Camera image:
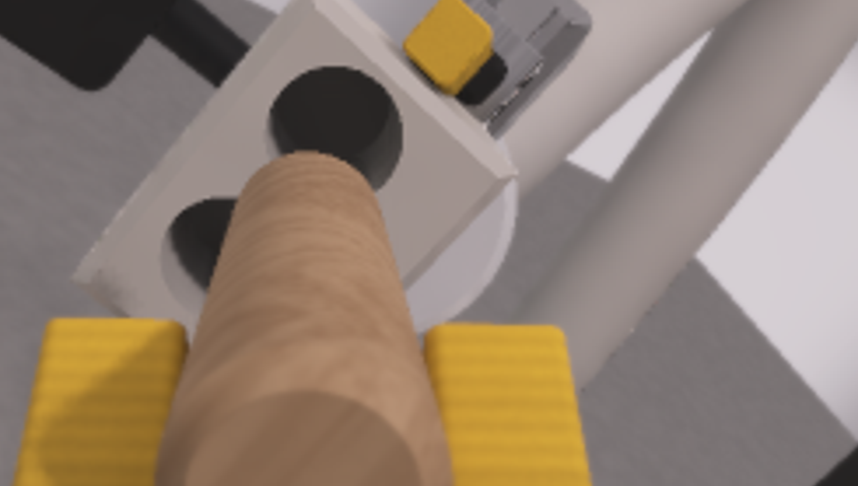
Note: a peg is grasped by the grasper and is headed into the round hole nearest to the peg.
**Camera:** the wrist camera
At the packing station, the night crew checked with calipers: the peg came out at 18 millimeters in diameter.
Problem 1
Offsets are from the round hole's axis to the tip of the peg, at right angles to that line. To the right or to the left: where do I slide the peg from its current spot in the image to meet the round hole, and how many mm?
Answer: To the right, 3 mm
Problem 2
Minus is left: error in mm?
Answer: -3 mm
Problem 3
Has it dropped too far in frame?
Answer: Yes
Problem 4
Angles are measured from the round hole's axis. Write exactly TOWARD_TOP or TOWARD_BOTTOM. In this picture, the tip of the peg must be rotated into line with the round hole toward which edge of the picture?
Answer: TOWARD_TOP
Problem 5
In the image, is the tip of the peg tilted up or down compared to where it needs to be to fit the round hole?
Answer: down
